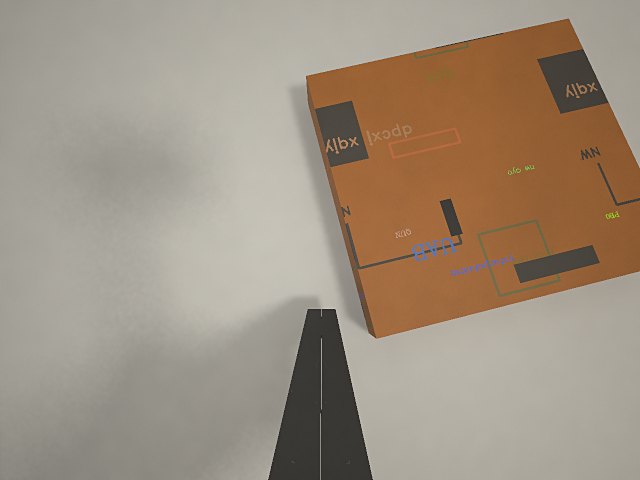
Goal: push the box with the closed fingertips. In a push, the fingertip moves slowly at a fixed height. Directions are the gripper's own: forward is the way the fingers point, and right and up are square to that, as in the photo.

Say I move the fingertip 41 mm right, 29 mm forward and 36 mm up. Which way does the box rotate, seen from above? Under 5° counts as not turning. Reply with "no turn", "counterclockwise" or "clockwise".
no turn
